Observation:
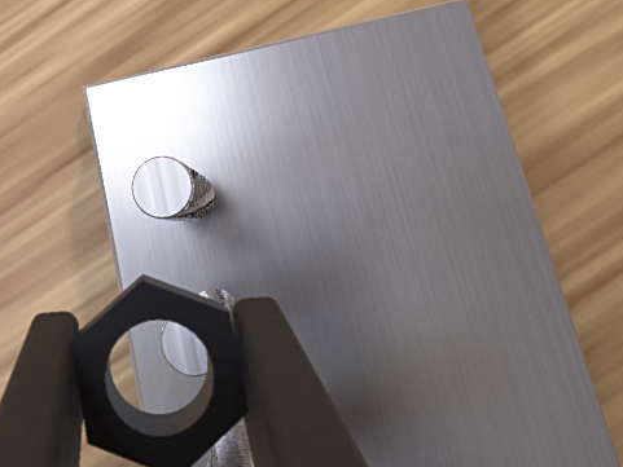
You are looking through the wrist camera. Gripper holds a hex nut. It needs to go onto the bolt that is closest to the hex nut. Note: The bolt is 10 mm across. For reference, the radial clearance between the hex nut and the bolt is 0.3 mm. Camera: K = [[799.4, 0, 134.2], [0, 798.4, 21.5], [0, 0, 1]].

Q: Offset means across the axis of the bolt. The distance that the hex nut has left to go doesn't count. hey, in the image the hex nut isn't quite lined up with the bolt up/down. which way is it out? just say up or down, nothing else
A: up

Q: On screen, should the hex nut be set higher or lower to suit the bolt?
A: lower

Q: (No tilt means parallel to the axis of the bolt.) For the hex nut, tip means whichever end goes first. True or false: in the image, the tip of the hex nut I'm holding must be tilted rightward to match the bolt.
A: True

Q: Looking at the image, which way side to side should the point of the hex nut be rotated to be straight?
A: Right
